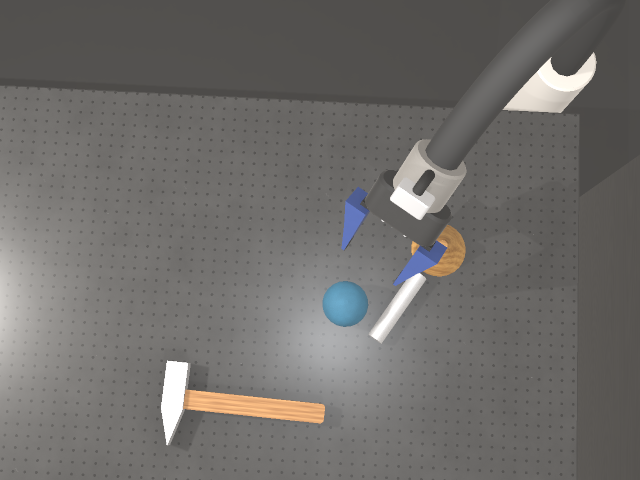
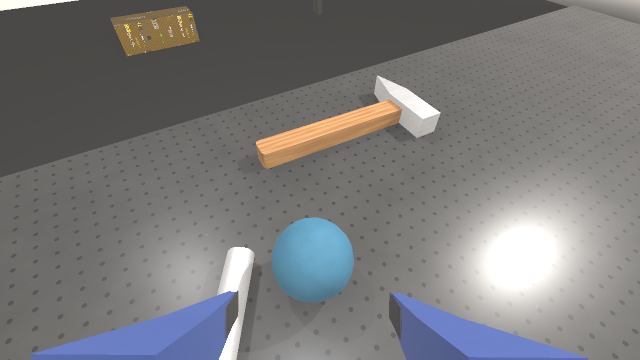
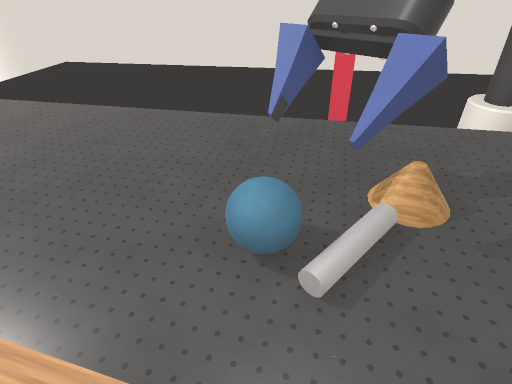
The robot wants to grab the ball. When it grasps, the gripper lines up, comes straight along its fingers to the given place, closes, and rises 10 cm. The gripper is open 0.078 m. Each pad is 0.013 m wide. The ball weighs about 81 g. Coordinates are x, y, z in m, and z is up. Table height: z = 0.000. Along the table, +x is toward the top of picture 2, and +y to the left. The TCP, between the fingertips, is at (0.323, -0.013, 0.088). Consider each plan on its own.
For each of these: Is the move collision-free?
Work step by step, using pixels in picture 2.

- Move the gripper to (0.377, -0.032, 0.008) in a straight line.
Path of the gripper's tip: (313, 303) to (336, 275)
Height above the table: 0.088 m to 0.008 m
After 0.064 m, a finger hits the ball at (276, 273).
Answer: No.

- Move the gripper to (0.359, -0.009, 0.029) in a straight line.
Path of the gripper's tip: (313, 303) to (307, 284)
Height above the table: 0.088 m to 0.029 m
Nothing is in the way.
Answer: Yes.
